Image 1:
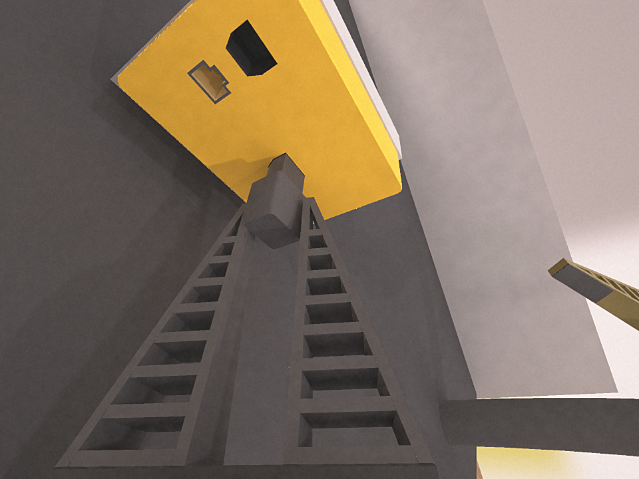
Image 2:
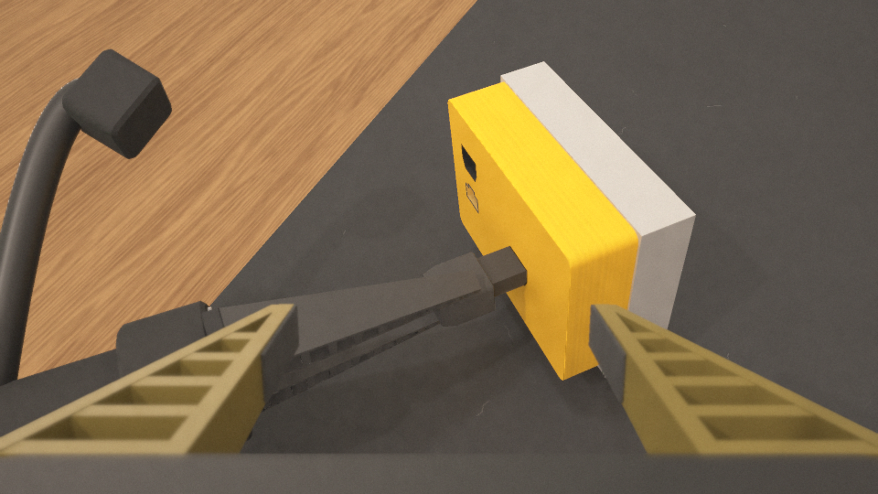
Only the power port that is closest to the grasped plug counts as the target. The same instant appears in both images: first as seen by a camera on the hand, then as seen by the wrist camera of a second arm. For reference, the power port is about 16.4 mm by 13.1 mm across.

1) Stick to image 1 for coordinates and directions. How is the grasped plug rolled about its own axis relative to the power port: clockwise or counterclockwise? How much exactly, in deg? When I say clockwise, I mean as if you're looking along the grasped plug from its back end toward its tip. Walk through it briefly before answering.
Across its tip, its midline runs from [275, 158] to [294, 180]
Matched to the power port, that would run from [275, 158] to [294, 180]
So it's rolled about 0°
Answer: 0°
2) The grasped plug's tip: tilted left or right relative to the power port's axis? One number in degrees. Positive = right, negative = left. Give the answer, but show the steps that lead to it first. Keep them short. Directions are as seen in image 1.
Tip at [285, 169]
30 mm back along its center line: [276, 214]
If it were straight, that would be at [276, 214]
The difference has a component of 0.2 px right
At about 2.33 px/mm, that's 0.2 / 2.33 = 0.1 mm
Its back end leans asin(0.1 / 30) = 0° that way
Answer: 0
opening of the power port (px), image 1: [285, 169]
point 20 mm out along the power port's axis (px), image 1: [279, 198]
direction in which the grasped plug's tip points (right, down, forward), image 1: [0.07, -0.79, 0.61]
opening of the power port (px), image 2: [518, 267]
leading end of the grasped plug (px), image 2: [518, 267]
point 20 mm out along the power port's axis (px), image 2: [476, 284]
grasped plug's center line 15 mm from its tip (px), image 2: [486, 279]
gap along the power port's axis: 0.2 mm
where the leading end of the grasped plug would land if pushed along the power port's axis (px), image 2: [518, 267]
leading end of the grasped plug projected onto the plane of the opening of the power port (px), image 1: [285, 169]
